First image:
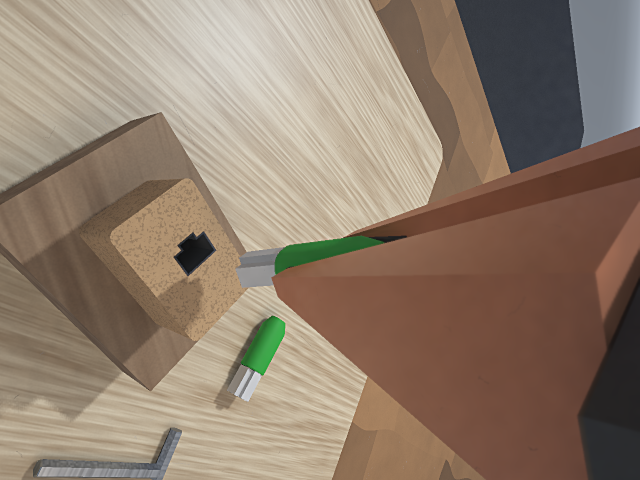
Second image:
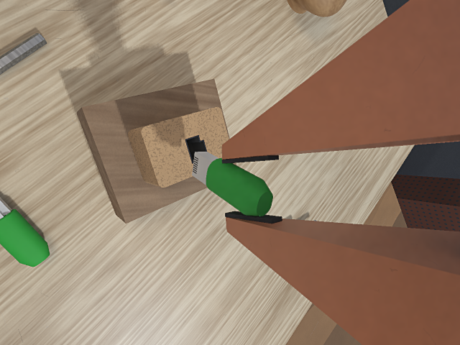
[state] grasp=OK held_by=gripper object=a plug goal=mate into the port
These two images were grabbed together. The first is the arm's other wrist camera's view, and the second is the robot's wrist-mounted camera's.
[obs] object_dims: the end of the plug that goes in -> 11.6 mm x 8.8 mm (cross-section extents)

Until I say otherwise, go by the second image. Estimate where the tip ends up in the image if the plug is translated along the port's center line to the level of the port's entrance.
(183, 161)

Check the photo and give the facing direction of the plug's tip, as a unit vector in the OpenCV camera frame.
[-0.60, -0.35, 0.72]

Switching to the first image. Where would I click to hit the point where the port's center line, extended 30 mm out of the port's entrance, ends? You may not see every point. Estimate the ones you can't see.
(252, 264)

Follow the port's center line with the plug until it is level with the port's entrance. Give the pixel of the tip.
(217, 264)

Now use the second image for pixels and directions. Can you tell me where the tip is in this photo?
(199, 163)

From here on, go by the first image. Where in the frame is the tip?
(248, 270)

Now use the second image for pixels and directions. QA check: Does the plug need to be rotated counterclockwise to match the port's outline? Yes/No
Yes

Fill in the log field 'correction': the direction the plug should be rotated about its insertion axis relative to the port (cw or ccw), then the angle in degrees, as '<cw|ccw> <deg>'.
ccw 16.6

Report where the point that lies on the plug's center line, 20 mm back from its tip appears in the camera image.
(223, 178)

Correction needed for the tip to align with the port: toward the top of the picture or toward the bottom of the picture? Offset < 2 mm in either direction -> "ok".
up

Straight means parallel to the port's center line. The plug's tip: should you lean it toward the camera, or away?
away

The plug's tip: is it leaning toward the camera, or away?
toward

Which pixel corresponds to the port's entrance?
(195, 149)

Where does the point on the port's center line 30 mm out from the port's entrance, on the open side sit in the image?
(225, 149)

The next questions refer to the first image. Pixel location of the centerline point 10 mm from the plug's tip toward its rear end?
(273, 267)

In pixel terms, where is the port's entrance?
(195, 253)

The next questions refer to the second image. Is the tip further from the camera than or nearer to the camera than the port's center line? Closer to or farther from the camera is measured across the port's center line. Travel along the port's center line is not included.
nearer

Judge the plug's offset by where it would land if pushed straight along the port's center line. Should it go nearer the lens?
No

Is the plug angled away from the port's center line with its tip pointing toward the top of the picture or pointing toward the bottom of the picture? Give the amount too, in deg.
16.5 deg up

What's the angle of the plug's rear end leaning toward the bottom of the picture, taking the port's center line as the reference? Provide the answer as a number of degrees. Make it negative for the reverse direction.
16.5

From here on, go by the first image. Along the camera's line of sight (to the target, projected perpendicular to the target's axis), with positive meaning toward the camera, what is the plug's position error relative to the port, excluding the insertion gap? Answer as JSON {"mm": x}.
{"mm": -9}

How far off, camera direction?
9 mm too far from the camera.
